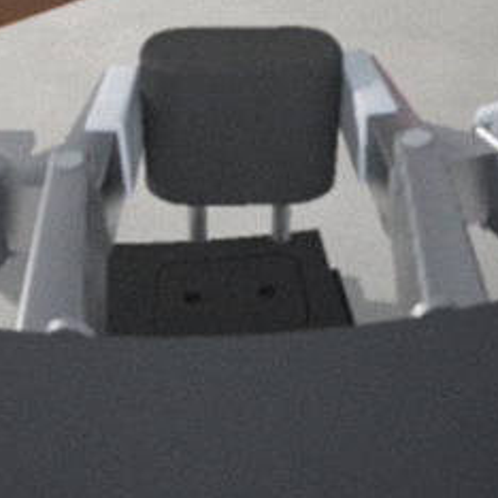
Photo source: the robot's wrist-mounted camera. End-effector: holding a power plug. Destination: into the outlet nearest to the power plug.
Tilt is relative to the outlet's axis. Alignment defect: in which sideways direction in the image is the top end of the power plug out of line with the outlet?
Right

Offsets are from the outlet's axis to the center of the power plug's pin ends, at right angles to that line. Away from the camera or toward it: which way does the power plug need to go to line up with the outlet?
away

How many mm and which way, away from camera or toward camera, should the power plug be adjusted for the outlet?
4.8 mm away from the camera.

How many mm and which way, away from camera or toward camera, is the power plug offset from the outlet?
4.8 mm toward the camera.

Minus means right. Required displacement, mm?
3.1 mm
